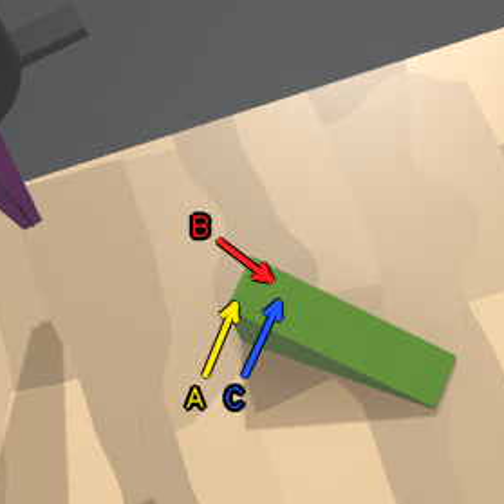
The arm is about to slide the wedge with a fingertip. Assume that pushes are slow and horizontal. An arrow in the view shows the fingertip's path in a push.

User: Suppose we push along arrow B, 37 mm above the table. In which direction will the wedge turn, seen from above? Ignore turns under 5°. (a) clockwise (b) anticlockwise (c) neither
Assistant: c
